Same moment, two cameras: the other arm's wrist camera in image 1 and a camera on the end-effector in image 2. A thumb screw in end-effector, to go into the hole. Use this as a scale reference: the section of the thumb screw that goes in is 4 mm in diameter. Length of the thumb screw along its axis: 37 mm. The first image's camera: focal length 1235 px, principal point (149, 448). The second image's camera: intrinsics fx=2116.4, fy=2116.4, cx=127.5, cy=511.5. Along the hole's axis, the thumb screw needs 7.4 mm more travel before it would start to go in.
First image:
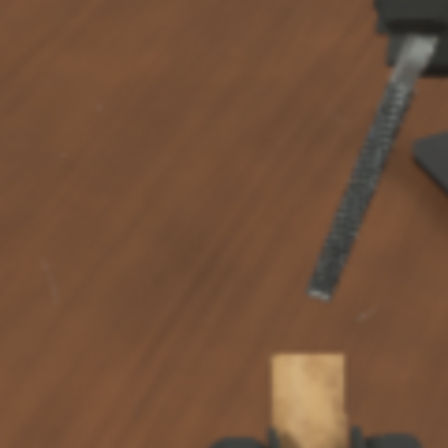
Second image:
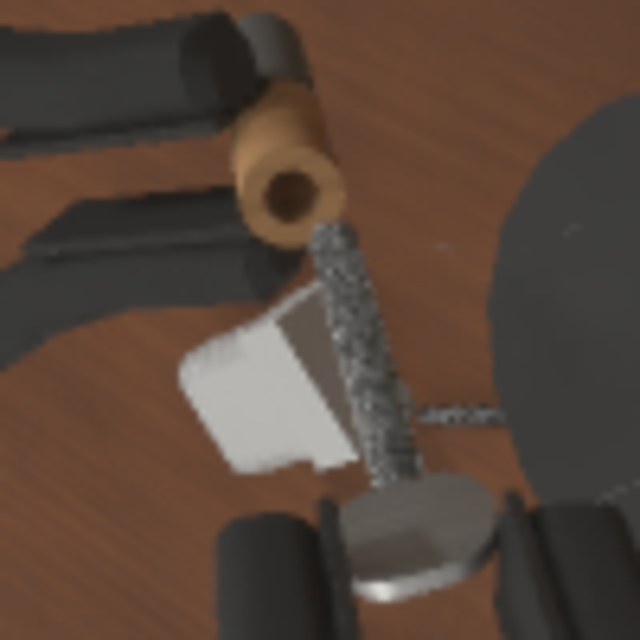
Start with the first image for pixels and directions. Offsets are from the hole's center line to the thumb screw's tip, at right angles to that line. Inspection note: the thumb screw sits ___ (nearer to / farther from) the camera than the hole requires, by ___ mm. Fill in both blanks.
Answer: Farther from, 2.6 mm
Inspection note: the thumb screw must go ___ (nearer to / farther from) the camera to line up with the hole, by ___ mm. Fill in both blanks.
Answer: Nearer to, 2.6 mm
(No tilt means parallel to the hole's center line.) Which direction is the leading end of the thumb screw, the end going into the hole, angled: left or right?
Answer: left
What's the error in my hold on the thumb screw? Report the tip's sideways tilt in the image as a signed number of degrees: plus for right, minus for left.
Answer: -23°
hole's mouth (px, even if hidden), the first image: (307, 355)
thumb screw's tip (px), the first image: (317, 297)
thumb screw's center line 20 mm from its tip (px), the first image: (376, 149)
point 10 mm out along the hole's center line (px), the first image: (305, 274)
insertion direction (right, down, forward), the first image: [0.02, 1.00, 0.02]
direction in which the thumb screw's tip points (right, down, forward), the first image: [-0.37, 0.93, 0.02]
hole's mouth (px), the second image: (291, 196)
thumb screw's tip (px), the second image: (332, 236)
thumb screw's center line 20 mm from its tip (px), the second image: (380, 411)
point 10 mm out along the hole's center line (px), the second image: (300, 236)
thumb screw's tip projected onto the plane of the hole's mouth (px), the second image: (324, 206)
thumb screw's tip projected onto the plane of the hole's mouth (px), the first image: (318, 356)
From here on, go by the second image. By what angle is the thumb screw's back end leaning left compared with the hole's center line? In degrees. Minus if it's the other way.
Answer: -1
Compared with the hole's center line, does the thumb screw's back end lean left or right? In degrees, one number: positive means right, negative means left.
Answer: 1
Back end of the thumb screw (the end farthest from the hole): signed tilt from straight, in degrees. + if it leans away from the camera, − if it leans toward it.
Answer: 23°
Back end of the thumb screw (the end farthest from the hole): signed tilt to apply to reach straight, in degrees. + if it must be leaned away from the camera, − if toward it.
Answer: -23°
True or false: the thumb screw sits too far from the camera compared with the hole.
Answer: True
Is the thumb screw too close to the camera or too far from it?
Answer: Too far
